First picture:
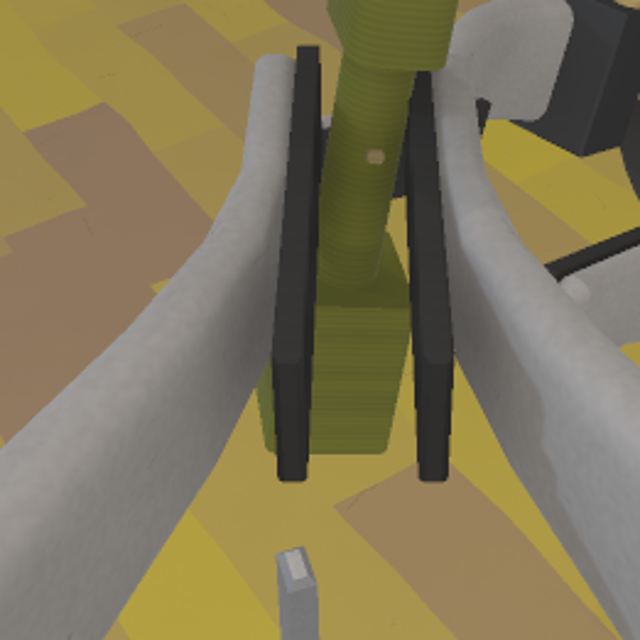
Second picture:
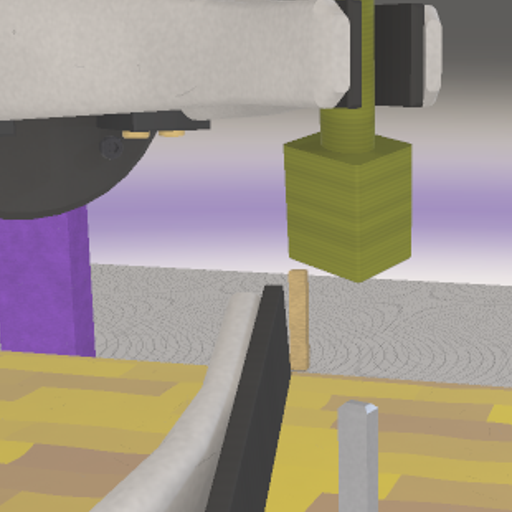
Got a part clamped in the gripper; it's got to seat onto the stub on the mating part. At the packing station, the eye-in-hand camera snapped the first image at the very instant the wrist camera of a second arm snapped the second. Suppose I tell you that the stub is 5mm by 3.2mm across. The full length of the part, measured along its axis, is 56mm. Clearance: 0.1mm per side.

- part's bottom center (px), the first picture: (317,408)
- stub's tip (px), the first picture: (296,564)
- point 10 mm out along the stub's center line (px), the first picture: (293,503)
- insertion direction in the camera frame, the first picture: [0.00, 0.84, 0.53]
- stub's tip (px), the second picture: (358,402)
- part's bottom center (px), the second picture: (350,257)
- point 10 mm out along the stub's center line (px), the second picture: (358,336)
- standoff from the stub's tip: 22.1 mm
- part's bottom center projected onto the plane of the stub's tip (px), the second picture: (350,409)
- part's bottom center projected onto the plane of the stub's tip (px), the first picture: (321,551)

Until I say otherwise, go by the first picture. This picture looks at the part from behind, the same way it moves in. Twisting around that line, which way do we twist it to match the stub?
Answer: Counterclockwise.

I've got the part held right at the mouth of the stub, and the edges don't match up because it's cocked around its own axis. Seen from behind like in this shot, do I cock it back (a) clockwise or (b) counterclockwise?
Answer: b

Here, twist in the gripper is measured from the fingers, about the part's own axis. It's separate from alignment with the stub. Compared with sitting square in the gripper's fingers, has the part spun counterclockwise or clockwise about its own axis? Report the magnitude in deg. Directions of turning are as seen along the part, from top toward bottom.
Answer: counterclockwise, 11 degrees

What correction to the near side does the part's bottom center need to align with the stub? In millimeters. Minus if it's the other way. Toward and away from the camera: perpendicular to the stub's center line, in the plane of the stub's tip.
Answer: 1.4

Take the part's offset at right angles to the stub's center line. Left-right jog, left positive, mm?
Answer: 2.7 mm

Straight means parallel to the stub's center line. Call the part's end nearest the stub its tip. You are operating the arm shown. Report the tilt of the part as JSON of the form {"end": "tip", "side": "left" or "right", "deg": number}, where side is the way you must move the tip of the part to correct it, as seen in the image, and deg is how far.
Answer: {"end": "tip", "side": "right", "deg": 10}

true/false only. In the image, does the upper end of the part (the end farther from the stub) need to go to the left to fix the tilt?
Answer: true

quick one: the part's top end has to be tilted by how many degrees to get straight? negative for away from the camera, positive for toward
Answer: +10°

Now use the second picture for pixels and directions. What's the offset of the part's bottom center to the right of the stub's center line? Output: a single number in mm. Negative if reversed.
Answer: -1.1

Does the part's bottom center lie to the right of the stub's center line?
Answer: no
